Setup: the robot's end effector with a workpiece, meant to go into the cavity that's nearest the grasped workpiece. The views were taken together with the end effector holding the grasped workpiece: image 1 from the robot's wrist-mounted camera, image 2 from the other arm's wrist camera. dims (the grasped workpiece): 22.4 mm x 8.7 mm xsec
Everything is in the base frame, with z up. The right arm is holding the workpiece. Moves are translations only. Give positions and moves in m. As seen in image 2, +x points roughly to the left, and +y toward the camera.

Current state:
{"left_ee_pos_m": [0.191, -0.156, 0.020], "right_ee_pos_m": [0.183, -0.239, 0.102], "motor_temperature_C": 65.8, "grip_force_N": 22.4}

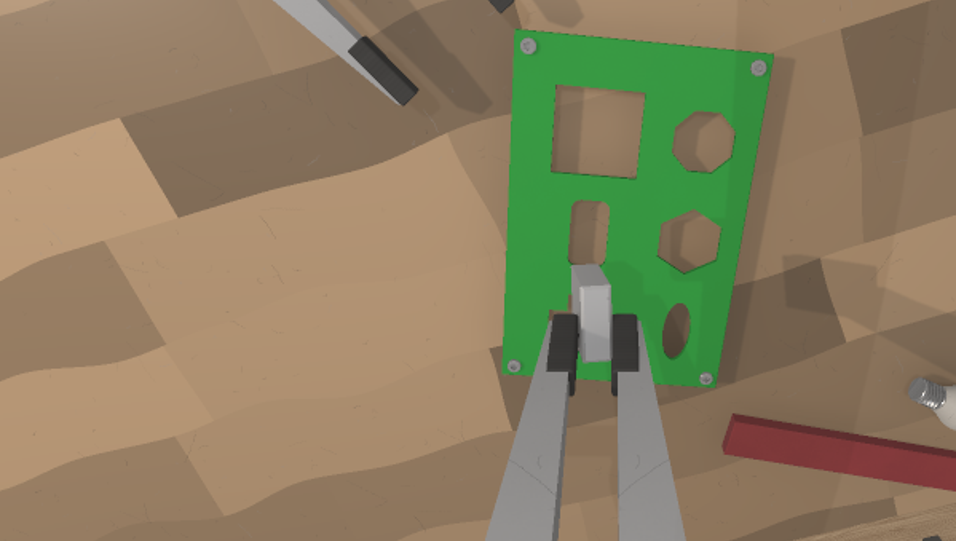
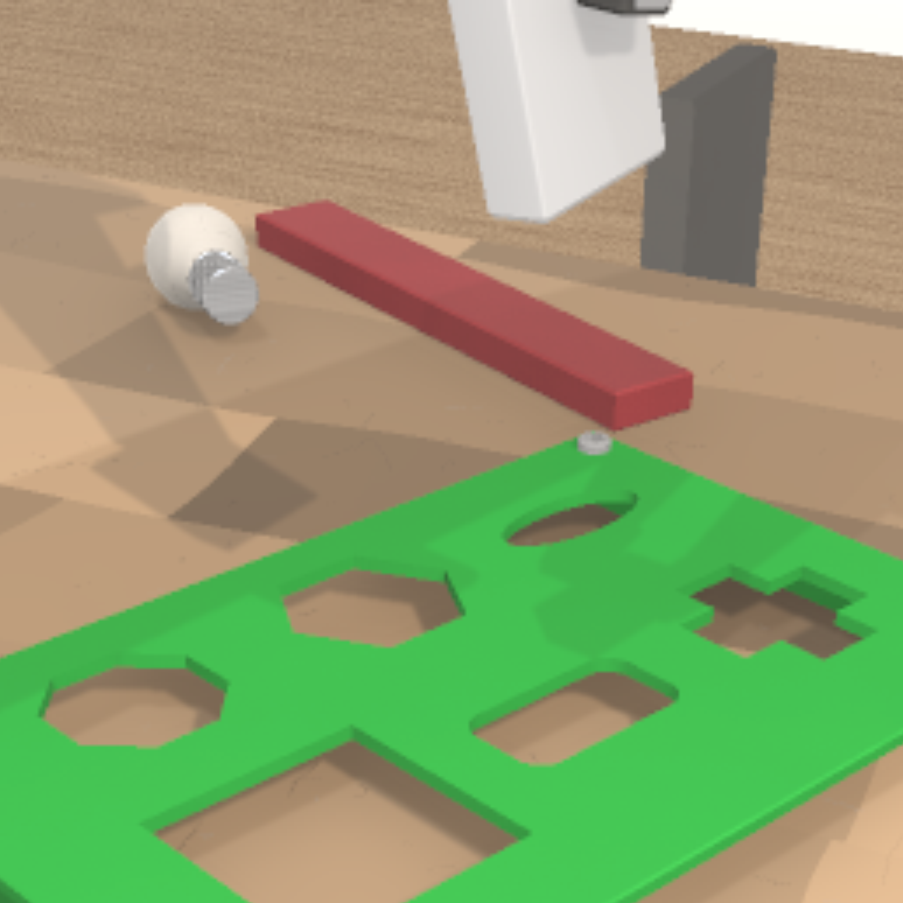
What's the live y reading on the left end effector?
-0.156
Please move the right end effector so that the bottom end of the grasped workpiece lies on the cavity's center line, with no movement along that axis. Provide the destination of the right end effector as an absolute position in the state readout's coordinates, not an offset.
[0.181, -0.243, 0.102]
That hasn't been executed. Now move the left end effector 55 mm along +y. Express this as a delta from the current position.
[0.000, 0.055, 0.000]
